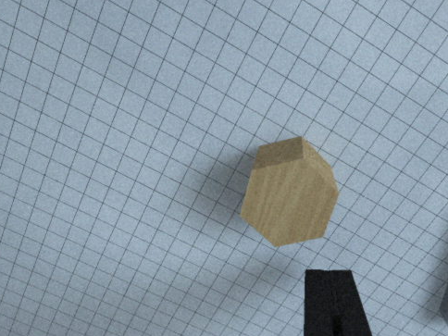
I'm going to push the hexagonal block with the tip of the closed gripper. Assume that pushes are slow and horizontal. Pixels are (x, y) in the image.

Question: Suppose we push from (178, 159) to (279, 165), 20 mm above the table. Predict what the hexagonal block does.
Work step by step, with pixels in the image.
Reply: In the image, it goes mostly right.
The center of mass is at (288, 188).
The push's line passes above the center of mass.
Pushing right, above the center of mass, turns it clockwise.
Answer: It slides, and turns clockwise by about 20° (seen from above).
